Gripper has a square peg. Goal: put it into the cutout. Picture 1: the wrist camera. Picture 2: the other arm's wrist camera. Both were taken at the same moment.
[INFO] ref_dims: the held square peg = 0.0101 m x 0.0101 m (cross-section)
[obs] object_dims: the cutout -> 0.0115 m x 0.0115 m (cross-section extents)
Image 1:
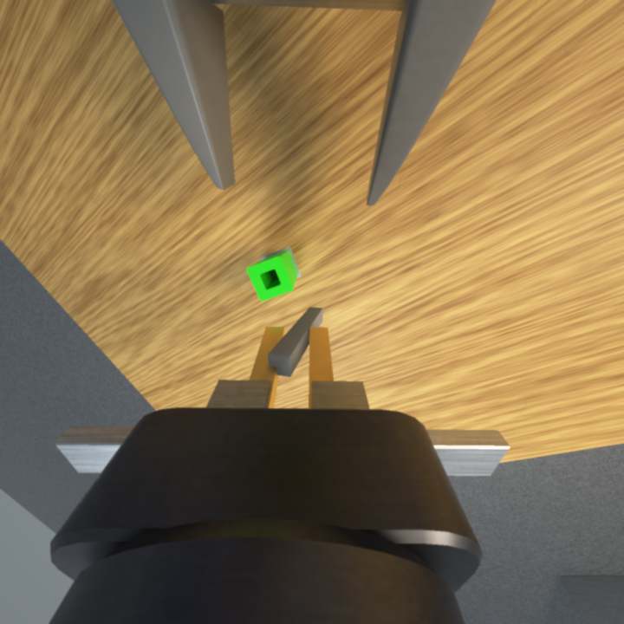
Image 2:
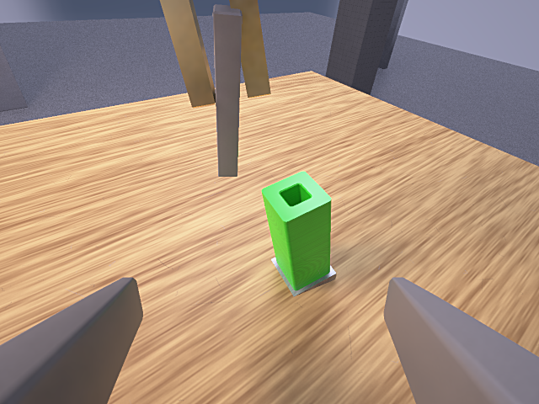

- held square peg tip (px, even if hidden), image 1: (316, 313)
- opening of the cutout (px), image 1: (270, 279)
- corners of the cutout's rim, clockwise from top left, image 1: (259, 274), (274, 268), (281, 284), (265, 289)
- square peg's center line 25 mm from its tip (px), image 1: (307, 325)
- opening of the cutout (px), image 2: (295, 194)
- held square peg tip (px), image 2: (227, 171)
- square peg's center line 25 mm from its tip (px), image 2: (227, 131)
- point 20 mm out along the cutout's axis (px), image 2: (291, 161)
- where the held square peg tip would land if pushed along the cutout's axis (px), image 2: (228, 173)
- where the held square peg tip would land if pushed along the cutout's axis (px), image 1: (316, 313)

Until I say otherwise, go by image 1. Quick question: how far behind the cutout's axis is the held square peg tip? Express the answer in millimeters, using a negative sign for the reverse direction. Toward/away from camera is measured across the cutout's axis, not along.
14.7

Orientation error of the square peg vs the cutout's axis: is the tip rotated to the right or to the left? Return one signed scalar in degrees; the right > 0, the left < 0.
13

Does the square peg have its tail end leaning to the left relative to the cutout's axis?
yes

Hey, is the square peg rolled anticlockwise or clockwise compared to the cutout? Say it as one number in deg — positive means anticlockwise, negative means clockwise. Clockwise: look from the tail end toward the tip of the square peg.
-21

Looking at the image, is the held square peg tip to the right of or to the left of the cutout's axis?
right

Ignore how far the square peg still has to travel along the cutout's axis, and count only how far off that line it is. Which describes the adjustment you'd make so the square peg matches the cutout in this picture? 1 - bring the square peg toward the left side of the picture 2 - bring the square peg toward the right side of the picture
1

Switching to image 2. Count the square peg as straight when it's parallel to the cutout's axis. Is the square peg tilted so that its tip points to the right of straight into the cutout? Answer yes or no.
no

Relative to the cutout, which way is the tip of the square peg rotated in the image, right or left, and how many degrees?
Left, 13 degrees

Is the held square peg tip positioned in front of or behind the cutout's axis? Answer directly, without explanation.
behind

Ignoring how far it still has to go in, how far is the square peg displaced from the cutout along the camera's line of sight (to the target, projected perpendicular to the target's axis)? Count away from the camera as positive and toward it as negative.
+26.3 mm
